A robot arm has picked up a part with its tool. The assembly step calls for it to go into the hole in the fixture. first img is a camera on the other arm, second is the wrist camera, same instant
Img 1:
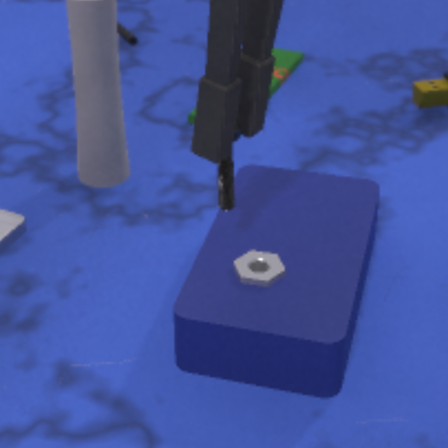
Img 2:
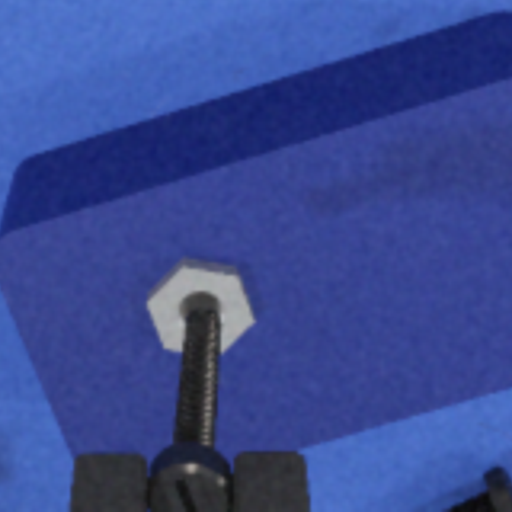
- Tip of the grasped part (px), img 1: [227, 206]
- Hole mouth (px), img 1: [259, 265]
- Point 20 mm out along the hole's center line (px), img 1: [260, 196]
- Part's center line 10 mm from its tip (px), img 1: [225, 172]
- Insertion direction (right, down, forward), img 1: [0.03, 0.86, 0.51]
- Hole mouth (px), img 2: [200, 312]
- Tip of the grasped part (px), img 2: [203, 322]
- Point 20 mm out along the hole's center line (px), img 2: [201, 445]
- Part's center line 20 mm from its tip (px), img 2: [191, 476]
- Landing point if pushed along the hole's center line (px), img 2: [202, 242]
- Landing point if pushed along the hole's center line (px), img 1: [227, 252]
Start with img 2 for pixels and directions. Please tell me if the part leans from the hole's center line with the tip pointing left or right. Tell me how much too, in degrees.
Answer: Right, 4 deg
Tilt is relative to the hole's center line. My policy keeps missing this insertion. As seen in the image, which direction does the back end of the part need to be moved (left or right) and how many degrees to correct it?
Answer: Right, 4 degrees
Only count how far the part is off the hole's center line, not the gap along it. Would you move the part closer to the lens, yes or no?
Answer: No
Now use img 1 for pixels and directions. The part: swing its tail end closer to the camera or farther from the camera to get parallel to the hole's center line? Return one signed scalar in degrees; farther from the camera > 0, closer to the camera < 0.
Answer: 3
